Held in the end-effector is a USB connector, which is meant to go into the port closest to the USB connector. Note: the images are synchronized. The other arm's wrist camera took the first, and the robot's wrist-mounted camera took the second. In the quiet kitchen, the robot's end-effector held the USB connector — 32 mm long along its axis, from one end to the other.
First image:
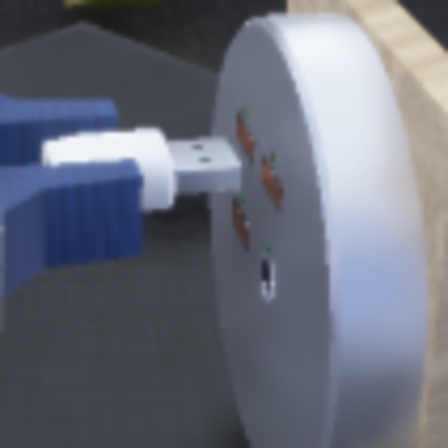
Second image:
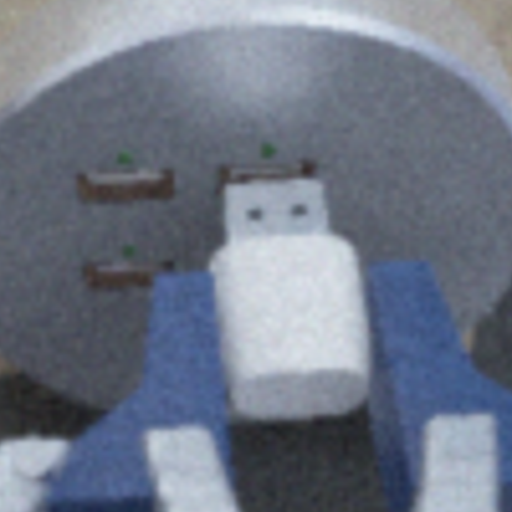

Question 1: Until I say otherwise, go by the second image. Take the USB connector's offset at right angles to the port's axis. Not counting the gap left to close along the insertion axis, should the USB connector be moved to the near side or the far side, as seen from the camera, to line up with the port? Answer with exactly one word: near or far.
far
